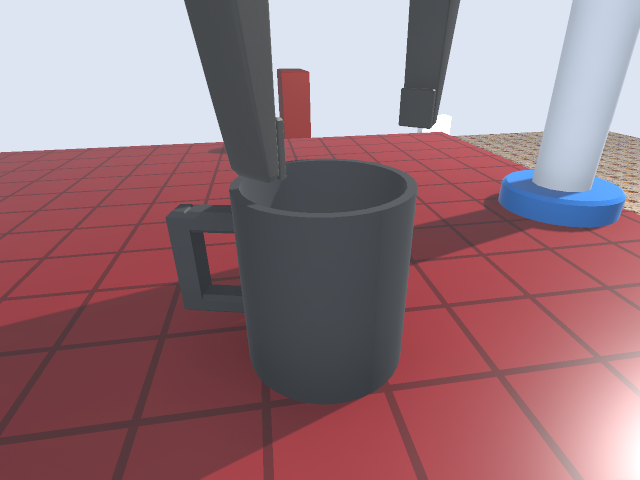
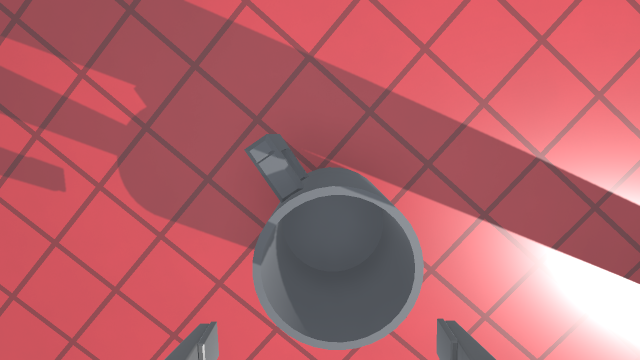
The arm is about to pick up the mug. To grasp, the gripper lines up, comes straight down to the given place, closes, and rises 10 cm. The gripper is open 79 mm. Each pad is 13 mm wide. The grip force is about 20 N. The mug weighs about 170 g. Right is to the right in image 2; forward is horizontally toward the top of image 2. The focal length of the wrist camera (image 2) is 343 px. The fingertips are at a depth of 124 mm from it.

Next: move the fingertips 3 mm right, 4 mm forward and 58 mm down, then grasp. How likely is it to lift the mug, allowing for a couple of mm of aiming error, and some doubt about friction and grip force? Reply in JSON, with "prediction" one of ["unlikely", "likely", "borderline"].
{"prediction": "likely"}

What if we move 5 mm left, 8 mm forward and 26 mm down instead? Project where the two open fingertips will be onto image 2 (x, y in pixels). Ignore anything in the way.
(223, 285) and (405, 282)

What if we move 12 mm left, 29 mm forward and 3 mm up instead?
(177, 263) and (407, 259)
